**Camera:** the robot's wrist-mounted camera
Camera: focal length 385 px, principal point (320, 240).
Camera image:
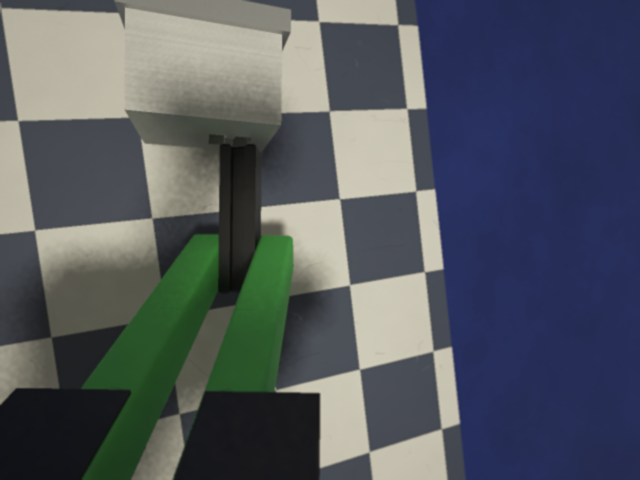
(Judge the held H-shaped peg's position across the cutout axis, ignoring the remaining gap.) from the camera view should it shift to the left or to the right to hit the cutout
to the left
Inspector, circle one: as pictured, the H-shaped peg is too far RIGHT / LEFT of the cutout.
Right
